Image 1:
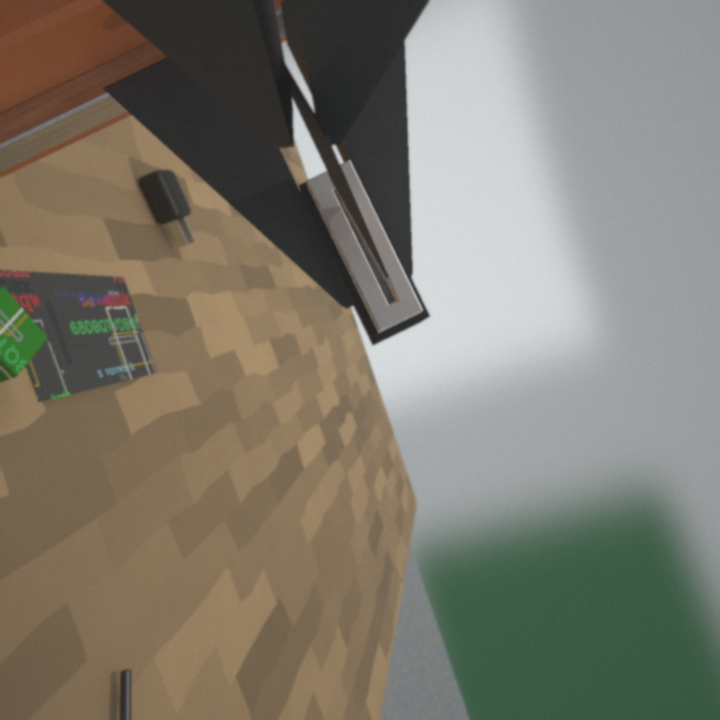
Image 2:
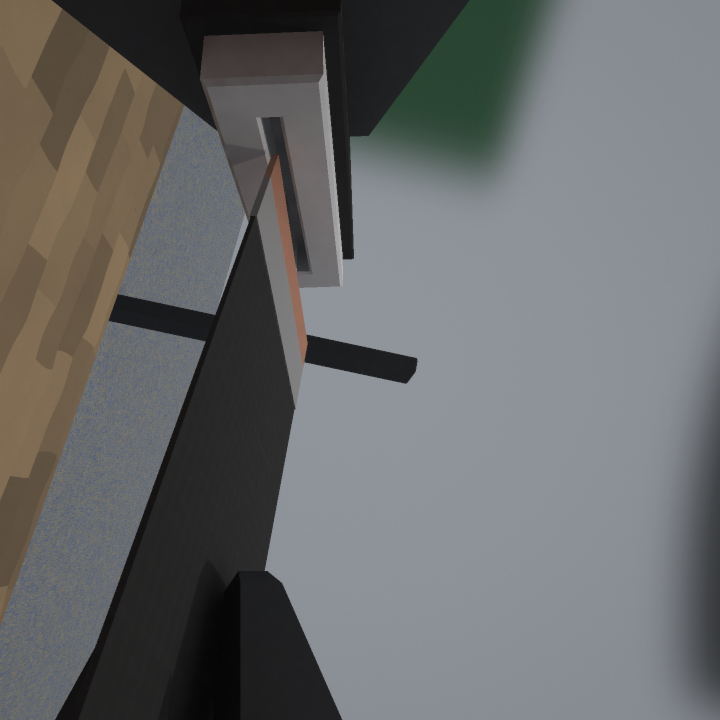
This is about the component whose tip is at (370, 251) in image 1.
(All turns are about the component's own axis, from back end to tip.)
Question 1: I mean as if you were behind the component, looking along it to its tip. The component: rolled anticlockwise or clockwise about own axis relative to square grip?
anticlockwise

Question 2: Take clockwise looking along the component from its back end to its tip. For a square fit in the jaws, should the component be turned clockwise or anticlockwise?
clockwise

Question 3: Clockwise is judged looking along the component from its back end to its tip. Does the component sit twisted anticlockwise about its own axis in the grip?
yes

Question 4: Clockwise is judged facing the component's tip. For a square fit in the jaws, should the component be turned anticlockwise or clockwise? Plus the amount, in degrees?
anticlockwise, 23 deg
